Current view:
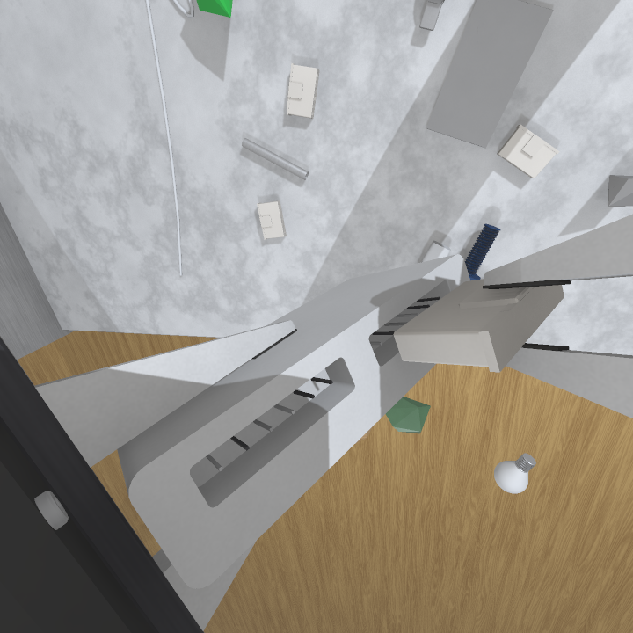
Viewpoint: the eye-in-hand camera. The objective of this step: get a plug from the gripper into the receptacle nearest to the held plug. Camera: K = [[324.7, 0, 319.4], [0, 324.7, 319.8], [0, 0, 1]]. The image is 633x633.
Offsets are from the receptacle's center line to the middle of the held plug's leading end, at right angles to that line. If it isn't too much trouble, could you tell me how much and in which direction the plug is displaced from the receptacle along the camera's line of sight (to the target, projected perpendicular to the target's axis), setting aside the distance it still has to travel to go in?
5 mm away from the camera

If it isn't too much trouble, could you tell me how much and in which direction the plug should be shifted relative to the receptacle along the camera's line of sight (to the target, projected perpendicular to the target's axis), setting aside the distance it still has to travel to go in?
5 mm toward the camera

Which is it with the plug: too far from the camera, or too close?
Too far from the camera, 5 mm.

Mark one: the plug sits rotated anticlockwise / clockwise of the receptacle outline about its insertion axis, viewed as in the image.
clockwise

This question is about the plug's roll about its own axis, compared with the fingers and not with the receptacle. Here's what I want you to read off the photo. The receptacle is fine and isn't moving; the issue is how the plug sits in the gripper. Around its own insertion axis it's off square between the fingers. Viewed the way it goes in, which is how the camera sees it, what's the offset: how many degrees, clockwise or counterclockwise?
24 degrees counterclockwise

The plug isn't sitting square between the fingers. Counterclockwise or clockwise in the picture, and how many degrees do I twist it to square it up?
Clockwise, 24°

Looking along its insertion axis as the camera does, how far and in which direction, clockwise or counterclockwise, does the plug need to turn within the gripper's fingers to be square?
It needs to turn 24° clockwise in the fingers.
